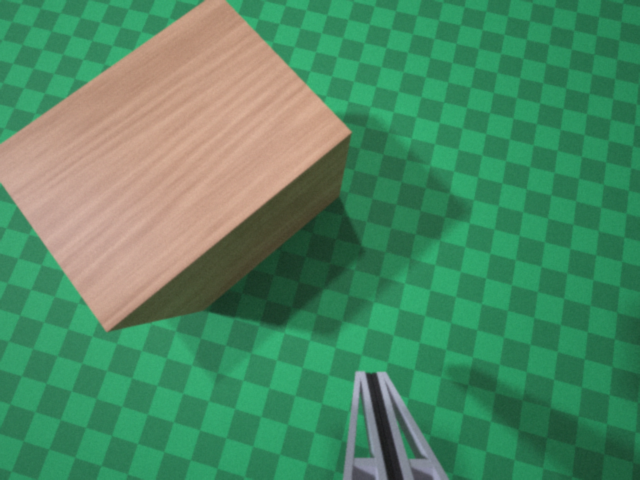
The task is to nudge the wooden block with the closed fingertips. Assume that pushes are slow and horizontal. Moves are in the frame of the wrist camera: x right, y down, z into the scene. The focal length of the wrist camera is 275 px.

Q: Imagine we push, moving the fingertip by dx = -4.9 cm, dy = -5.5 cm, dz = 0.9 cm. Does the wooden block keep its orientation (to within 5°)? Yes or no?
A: Yes

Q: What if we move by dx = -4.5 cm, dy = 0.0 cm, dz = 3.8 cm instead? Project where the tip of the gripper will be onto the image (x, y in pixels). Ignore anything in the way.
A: (255, 335)

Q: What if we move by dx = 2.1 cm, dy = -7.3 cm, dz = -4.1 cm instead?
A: (547, 55)

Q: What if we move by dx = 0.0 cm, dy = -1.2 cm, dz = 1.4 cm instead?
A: (364, 326)

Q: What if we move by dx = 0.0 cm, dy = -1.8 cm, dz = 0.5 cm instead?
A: (367, 316)

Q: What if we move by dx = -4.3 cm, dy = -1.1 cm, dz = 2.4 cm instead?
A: (250, 319)

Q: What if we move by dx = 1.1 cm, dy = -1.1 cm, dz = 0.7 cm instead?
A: (397, 336)
